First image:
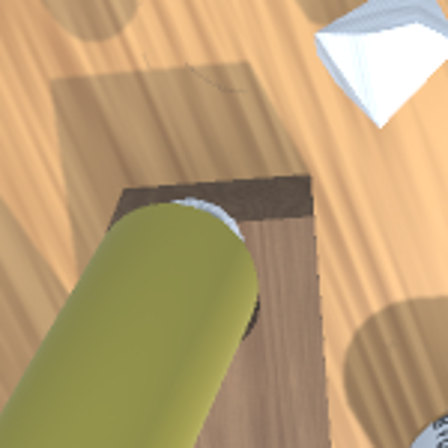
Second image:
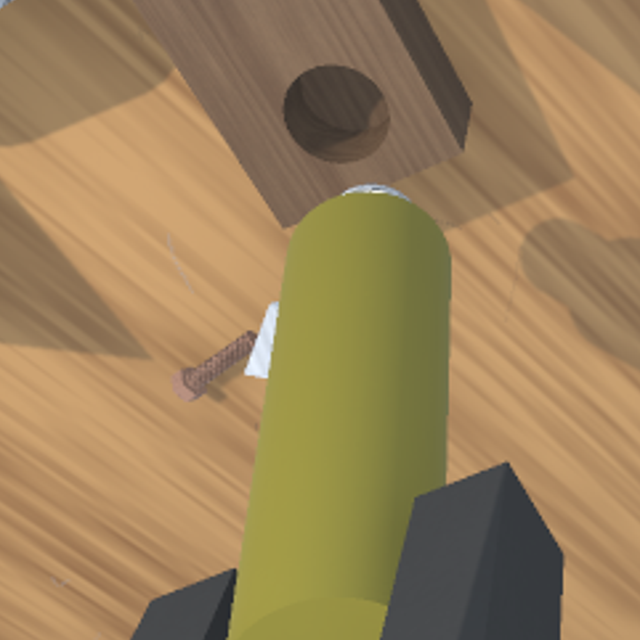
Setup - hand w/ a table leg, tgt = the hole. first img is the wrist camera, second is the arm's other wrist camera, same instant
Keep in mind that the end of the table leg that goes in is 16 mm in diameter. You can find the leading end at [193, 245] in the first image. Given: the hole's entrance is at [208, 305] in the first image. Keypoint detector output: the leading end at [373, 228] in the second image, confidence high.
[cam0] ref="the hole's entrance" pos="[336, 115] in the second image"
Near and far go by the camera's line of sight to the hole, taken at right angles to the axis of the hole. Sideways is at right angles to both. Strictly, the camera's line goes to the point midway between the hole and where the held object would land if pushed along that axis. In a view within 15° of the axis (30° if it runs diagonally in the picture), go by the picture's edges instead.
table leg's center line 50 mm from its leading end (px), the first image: [110, 406]
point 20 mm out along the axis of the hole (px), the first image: [200, 358]
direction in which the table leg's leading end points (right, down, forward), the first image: [0.14, -0.37, 0.92]
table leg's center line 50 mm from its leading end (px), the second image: [358, 395]
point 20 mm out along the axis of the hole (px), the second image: [313, 166]
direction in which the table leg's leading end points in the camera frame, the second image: [-0.14, -0.43, 0.89]
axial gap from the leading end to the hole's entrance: 12 mm
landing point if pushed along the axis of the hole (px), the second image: [383, 194]
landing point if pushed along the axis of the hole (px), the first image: [199, 218]
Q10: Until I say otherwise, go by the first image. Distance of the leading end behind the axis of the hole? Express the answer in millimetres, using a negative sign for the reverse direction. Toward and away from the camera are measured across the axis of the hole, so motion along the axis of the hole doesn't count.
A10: -15
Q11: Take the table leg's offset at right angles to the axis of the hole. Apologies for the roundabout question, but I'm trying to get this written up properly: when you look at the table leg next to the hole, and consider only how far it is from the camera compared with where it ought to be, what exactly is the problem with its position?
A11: It's too close to the camera
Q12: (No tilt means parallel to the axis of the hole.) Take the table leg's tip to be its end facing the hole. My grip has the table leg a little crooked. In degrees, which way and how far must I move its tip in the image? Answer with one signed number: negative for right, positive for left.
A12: 7°
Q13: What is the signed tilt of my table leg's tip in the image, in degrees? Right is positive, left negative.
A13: 7°
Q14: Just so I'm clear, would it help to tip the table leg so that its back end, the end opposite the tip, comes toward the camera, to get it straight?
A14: Yes
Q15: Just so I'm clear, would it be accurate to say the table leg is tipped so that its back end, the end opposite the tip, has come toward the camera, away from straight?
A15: No
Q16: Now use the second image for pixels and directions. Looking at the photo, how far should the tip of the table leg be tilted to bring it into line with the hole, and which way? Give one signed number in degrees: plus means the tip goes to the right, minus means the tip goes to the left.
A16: 4°
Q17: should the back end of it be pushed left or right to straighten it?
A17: left
